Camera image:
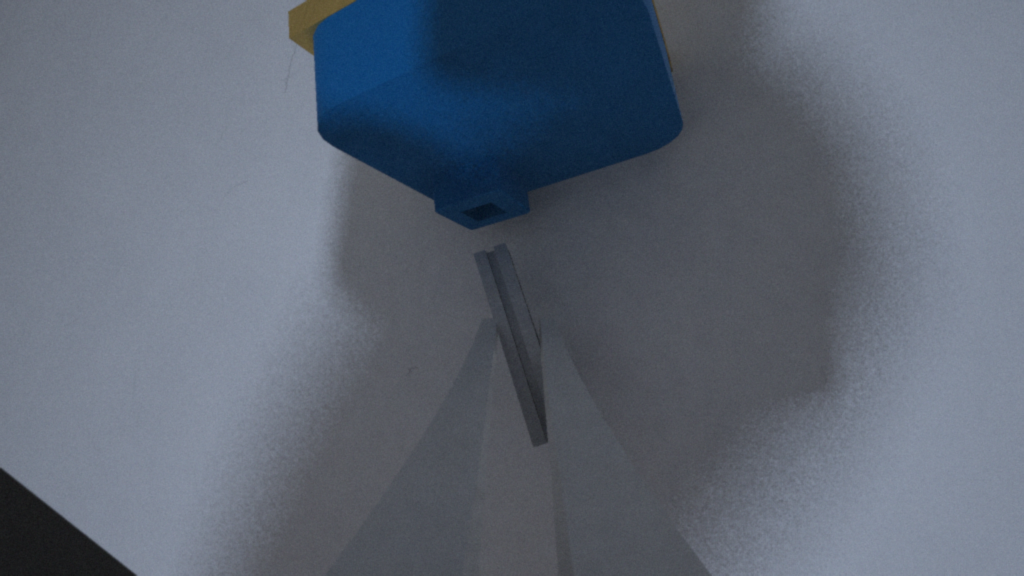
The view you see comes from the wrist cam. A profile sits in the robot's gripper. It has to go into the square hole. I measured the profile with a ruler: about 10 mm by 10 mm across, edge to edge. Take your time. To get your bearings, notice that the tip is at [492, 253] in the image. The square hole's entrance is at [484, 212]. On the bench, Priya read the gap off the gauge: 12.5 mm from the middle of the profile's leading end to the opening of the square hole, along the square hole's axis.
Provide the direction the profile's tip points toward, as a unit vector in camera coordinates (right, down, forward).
[-0.30, -0.90, 0.31]
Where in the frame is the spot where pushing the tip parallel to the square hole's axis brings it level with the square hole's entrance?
[487, 215]
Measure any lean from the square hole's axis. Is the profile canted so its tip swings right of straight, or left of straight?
Left
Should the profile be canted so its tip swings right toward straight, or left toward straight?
Right
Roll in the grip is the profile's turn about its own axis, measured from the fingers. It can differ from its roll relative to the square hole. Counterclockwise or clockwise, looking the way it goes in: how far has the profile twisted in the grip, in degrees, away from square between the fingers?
counterclockwise, 8.4 degrees
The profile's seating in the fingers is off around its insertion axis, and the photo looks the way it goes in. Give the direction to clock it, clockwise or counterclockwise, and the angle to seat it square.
clockwise, 8.4°
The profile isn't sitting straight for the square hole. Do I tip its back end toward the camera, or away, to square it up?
Away
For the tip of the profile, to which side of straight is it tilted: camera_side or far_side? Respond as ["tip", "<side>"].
["tip", "far_side"]
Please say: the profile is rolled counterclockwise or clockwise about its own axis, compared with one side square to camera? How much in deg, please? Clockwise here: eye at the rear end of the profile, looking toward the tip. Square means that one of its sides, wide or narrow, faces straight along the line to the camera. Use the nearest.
4.2° counterclockwise
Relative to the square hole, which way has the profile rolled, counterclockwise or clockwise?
Clockwise
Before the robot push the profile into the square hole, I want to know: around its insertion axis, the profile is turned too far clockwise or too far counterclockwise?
Too far clockwise
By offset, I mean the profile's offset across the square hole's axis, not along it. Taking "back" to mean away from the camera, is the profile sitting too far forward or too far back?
too far back
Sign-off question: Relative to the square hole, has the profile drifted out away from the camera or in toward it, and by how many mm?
Out away from the camera, 3.1 mm
